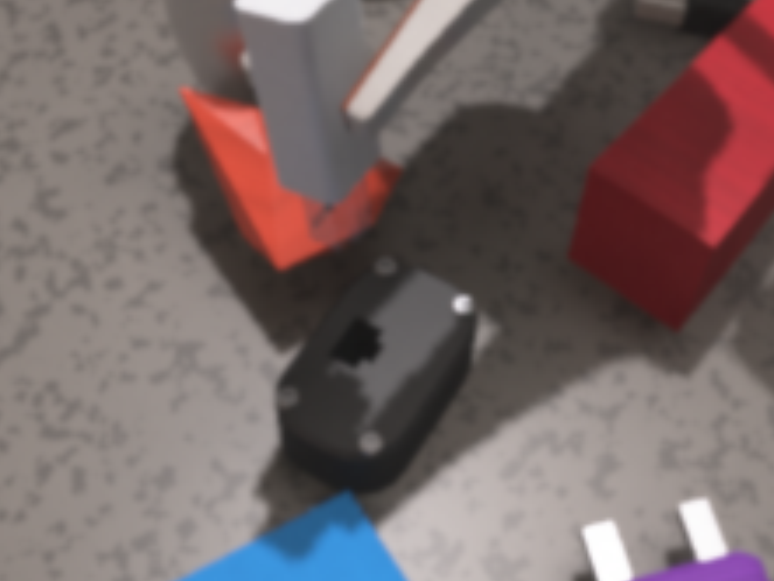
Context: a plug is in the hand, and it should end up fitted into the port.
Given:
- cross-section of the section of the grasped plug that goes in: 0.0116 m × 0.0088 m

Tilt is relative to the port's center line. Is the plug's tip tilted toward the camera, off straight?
Yes.

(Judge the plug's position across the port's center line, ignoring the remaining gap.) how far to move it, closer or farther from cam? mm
closer, 2 mm

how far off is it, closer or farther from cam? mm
farther, 2 mm

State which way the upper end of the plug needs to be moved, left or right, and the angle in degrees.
Right, 6 degrees

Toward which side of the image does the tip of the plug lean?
Right

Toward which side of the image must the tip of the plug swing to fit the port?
Left

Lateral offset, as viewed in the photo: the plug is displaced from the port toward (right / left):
Left

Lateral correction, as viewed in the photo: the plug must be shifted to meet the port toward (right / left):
Right

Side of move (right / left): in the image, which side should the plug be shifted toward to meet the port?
Right
